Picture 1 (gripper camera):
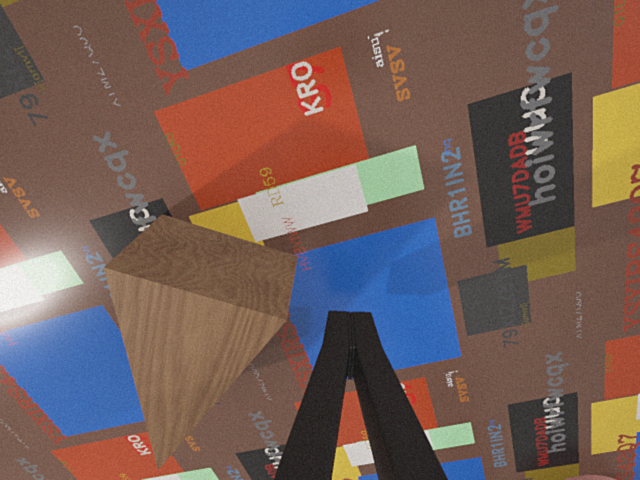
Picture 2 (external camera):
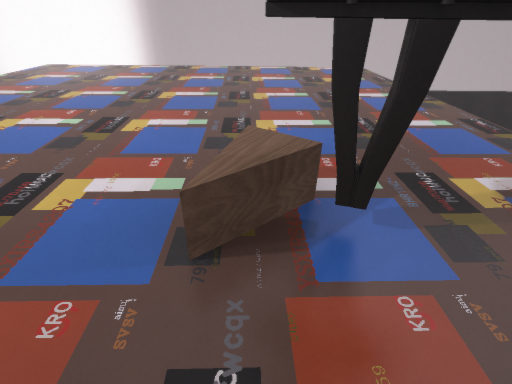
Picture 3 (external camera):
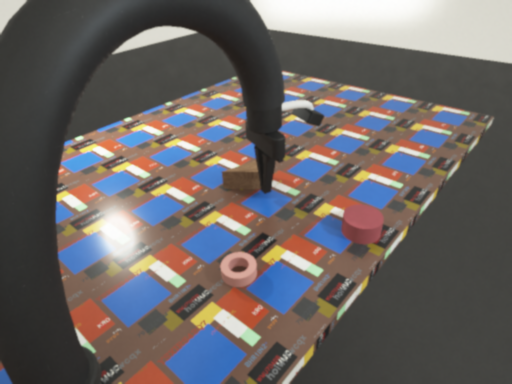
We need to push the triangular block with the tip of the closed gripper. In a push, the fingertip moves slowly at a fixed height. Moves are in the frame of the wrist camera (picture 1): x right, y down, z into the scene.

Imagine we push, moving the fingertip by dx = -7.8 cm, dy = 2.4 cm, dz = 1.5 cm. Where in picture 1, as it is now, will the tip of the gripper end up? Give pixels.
(169, 373)

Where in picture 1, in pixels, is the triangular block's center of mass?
(201, 325)

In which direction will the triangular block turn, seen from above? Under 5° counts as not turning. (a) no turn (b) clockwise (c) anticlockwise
b

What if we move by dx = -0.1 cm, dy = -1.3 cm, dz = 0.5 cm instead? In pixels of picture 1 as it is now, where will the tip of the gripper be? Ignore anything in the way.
(346, 292)

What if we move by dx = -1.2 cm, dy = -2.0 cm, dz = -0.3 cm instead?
(319, 278)

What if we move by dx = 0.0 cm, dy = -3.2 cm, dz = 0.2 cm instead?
(348, 246)

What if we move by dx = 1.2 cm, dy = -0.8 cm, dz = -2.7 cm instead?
(391, 320)
